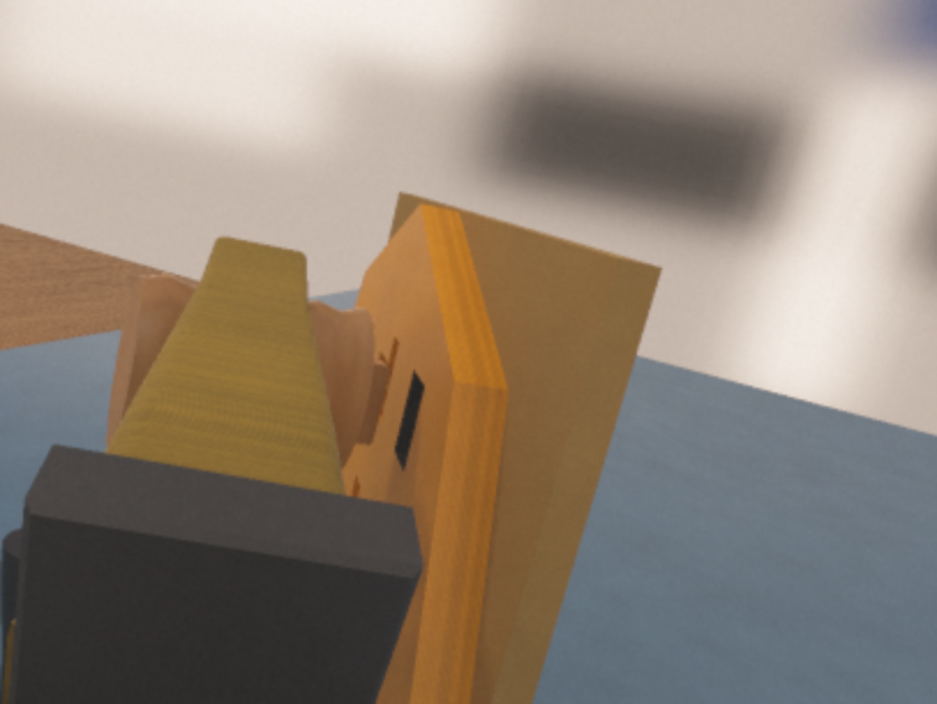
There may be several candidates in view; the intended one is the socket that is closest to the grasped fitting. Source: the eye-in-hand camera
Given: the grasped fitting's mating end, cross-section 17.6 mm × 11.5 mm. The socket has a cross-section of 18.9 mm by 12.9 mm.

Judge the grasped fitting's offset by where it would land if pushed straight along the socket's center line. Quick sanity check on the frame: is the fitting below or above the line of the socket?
Above
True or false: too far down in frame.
False
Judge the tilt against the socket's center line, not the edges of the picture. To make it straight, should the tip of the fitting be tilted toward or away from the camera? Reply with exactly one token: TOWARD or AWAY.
TOWARD
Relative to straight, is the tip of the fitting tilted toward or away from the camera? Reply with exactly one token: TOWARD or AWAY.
AWAY
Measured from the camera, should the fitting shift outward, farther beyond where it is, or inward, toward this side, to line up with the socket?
Inward
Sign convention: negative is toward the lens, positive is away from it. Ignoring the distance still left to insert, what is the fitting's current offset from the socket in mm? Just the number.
5
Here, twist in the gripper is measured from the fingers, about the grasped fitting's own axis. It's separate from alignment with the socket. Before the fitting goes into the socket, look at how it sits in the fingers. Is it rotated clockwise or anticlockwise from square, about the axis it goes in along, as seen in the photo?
It's rotated anticlockwise from square.
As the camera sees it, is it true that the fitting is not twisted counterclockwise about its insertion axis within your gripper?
No
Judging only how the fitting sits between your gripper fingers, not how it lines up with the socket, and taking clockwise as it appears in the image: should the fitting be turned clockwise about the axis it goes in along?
Yes
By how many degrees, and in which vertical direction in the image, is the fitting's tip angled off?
2.8° up
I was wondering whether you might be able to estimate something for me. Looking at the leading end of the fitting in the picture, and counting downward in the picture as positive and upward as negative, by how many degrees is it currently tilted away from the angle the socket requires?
-2.8°
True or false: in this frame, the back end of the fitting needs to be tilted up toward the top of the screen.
True
